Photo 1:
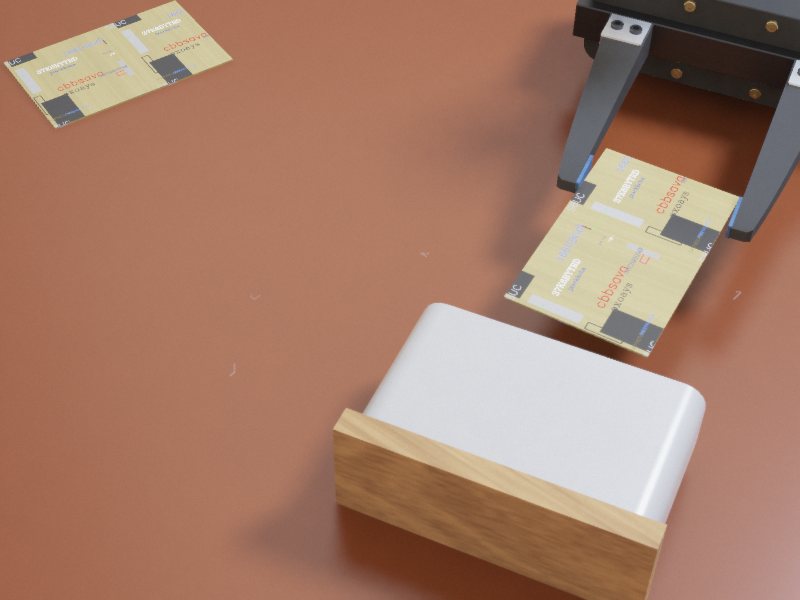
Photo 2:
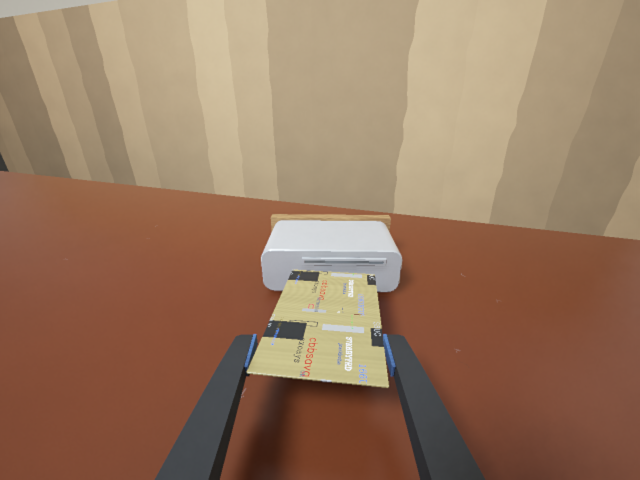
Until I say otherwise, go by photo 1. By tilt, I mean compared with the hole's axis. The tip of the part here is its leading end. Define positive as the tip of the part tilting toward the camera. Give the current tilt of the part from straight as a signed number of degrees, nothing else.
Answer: -4
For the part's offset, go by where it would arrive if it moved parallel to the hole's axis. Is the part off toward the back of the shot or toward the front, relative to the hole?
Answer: Toward the front
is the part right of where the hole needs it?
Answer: yes
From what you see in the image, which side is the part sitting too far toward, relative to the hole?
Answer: The right
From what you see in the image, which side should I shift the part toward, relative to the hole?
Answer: The left
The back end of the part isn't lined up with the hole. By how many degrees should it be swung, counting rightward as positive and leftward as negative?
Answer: -5°
